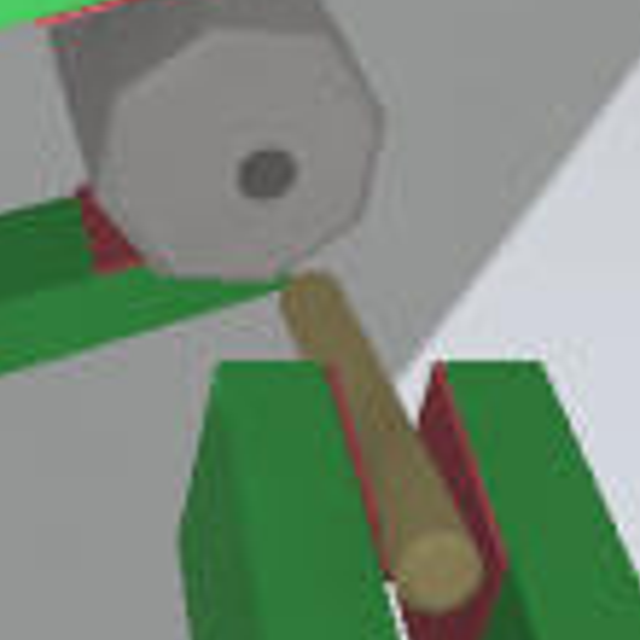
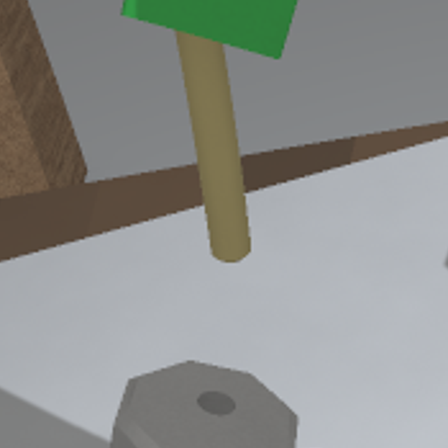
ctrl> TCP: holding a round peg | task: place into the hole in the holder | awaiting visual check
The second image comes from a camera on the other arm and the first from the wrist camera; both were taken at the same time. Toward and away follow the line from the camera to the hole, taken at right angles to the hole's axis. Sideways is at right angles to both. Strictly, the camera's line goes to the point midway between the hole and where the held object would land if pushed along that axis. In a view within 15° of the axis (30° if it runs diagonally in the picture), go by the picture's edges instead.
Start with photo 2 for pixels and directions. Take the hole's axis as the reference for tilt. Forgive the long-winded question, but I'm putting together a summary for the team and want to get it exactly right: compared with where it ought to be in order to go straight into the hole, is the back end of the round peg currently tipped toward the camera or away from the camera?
Toward
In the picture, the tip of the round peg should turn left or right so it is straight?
left
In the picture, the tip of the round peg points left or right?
right
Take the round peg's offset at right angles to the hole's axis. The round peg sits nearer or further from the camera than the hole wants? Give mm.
Nearer, 2.2 mm.
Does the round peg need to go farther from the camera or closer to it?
Farther from the camera, by 2.2 mm.
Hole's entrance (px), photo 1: (267, 175)
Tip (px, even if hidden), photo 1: (310, 298)
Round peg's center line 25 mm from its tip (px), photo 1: (350, 383)
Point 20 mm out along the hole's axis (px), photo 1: (309, 276)
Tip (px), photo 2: (231, 255)
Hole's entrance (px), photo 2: (216, 403)
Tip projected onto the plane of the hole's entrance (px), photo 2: (201, 408)
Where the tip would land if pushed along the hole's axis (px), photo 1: (250, 154)
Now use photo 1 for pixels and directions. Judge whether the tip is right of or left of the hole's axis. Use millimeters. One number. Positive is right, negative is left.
-0.7
